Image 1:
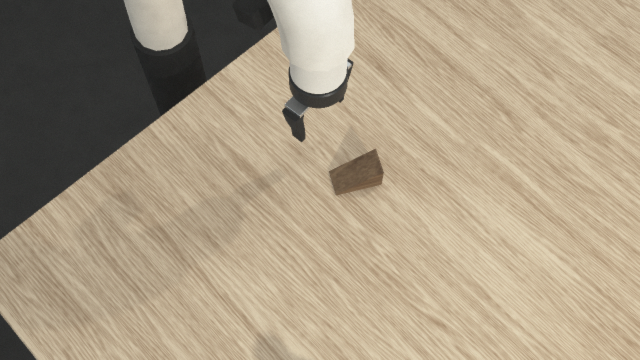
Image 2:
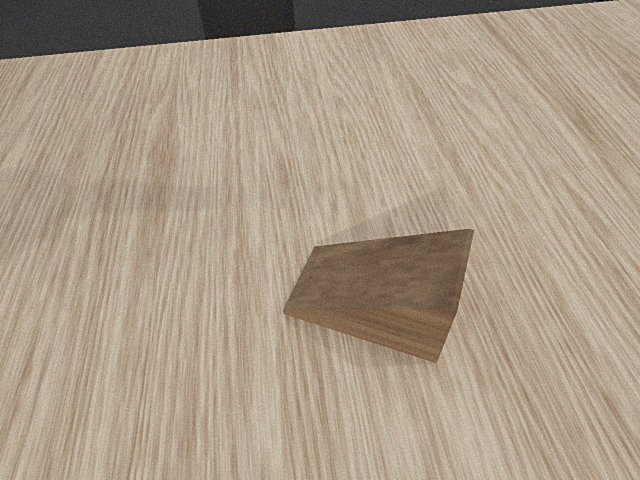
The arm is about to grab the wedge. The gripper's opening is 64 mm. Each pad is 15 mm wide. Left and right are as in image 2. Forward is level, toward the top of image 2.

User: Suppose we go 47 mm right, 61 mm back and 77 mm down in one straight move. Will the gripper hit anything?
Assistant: No.
